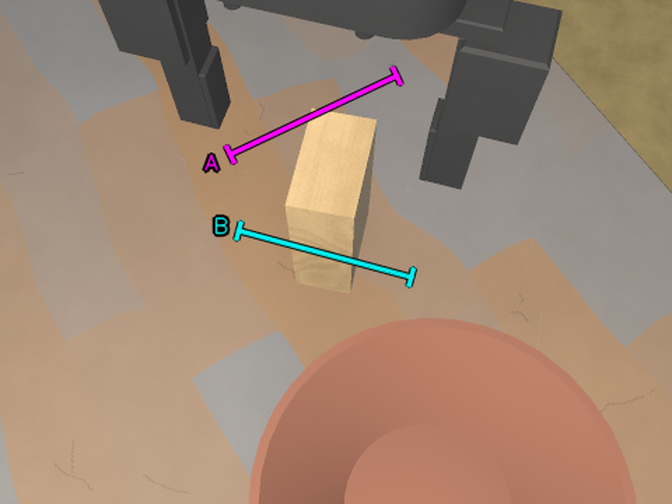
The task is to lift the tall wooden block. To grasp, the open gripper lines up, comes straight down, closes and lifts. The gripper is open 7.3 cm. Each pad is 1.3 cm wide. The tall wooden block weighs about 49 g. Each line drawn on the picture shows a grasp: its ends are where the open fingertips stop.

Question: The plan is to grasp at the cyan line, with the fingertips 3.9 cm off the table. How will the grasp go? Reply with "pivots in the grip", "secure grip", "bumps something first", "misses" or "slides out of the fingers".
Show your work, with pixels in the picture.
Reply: Open fingertips: (238, 230) and (411, 277)
Way in: clear.
The fingers overlap it by 3.5 cm from their tips.
Width at the pads: 2.5 cm
Once gripped, the pads press on it head-on.
Weight: about 49 g
Center of mass: (332, 208), 2.0 cm horizontally from the middle of where it's gripped
The pads can hold that.
Answer: secure grip
